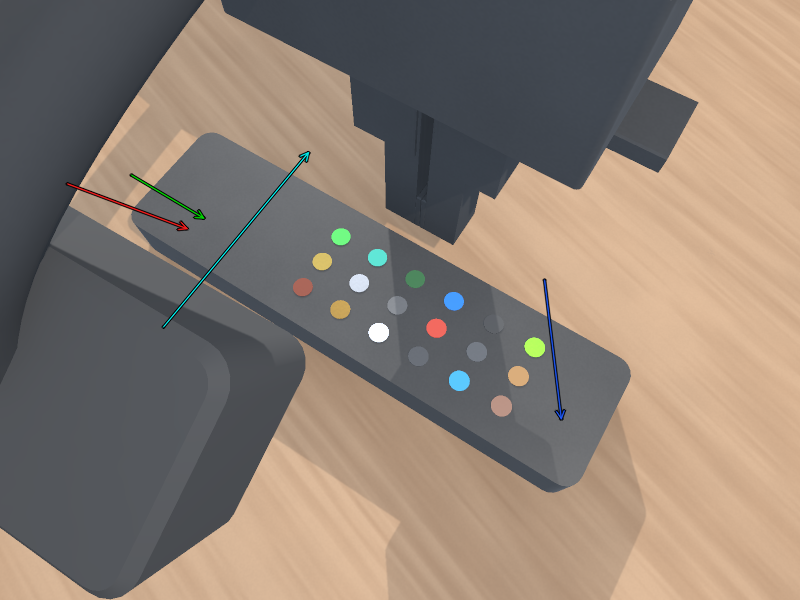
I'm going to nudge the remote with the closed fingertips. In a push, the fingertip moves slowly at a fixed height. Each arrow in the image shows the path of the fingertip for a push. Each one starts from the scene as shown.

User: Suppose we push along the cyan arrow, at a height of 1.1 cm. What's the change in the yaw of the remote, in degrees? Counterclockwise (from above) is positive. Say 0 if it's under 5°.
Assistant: -38

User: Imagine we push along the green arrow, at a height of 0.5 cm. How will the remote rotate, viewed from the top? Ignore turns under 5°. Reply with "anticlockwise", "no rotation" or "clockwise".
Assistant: no rotation

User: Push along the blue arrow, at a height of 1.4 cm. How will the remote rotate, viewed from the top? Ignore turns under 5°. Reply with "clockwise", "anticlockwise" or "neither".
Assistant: clockwise
